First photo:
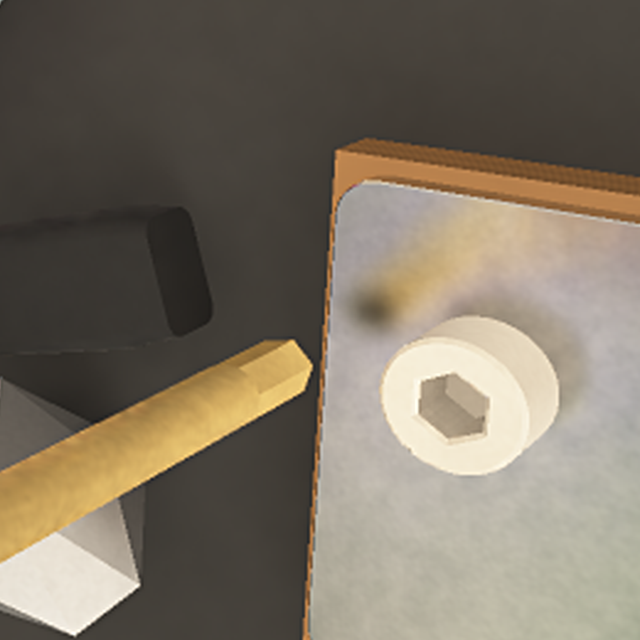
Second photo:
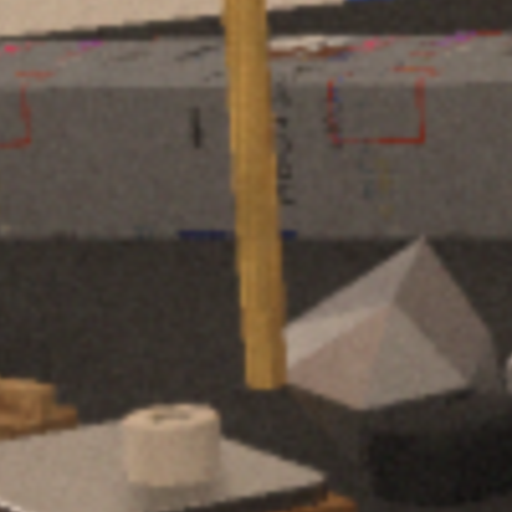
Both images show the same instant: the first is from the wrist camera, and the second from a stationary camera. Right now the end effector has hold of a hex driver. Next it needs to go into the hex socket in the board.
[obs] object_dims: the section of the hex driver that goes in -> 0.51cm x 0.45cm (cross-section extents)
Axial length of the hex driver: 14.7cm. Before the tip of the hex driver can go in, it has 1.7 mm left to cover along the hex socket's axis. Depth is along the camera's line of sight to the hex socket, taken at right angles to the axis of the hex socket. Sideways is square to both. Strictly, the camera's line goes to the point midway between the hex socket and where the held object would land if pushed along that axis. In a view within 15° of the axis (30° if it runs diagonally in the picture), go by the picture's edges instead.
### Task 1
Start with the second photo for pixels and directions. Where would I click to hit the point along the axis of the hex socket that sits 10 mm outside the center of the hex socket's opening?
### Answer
[164, 333]
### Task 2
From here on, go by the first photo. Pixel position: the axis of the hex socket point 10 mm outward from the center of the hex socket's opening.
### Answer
[397, 446]
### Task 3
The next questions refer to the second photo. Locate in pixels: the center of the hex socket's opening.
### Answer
[170, 415]
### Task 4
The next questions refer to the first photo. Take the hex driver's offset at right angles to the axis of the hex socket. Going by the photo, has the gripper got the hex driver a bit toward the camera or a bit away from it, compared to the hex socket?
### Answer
A bit away from the camera, 8.5 mm.
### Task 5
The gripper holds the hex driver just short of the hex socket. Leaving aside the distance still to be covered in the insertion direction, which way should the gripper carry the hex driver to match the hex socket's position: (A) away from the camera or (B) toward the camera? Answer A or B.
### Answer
B
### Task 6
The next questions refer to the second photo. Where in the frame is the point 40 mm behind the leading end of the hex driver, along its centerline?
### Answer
[247, 58]
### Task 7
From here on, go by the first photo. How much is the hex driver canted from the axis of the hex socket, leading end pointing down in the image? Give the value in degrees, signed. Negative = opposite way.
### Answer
1
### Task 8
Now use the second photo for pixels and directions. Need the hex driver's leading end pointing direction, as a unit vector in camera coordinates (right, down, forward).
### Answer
[0.06, 0.98, 0.18]
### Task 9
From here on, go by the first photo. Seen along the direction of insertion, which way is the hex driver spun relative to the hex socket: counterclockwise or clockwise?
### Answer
It's spun clockwise.
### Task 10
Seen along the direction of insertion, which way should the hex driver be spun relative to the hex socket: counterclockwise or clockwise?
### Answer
It should be spun counterclockwise.
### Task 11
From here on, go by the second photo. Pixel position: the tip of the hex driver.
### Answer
[267, 385]
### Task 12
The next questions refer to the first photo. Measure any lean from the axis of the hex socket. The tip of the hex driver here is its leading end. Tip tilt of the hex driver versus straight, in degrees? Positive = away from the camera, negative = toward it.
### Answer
+2°
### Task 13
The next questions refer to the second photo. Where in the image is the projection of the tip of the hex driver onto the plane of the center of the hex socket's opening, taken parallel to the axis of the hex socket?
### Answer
[268, 399]
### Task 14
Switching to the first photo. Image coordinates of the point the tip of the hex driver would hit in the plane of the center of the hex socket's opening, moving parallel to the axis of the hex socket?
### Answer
[294, 359]
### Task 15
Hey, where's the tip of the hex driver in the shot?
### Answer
[285, 364]
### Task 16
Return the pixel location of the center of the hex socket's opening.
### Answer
[449, 407]
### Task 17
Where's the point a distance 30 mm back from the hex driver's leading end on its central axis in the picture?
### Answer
[94, 466]
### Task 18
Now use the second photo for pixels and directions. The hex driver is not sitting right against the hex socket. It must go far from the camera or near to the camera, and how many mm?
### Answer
Near to the camera, by 5.2 mm.
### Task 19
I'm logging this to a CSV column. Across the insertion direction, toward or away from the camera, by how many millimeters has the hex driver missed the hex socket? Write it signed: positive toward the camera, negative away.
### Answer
-5.2
